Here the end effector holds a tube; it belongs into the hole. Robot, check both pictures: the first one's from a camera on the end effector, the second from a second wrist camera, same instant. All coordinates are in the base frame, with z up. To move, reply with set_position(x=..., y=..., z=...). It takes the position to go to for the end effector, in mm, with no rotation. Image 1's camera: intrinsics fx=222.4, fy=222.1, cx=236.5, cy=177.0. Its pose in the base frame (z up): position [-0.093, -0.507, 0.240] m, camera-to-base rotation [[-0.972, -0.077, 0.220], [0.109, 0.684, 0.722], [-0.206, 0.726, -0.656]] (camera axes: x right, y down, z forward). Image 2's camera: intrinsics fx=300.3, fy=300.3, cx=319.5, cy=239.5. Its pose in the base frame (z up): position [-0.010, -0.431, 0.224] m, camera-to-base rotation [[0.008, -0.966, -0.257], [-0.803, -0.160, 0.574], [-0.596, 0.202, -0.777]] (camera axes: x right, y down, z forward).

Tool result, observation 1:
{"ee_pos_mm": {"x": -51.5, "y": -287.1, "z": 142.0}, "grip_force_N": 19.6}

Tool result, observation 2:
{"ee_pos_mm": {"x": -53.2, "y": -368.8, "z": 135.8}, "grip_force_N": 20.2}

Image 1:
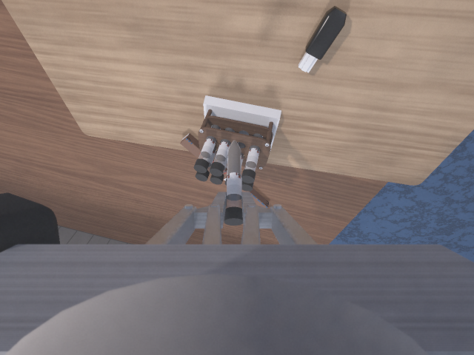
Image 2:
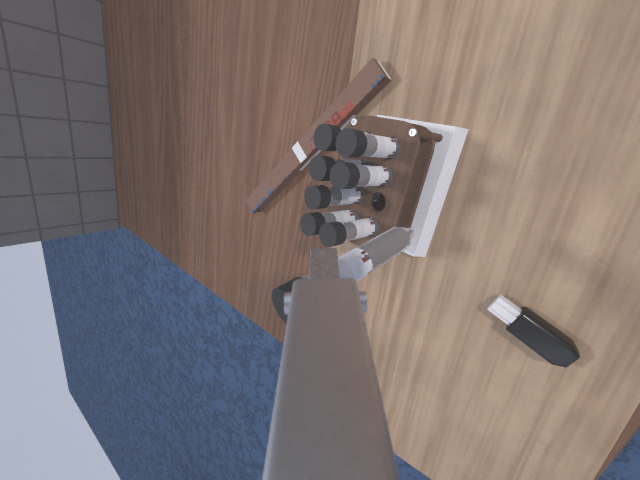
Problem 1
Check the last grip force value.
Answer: 20.2 N
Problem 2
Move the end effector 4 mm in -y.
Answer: set_position(x=-53.2, y=-372.8, z=135.8)
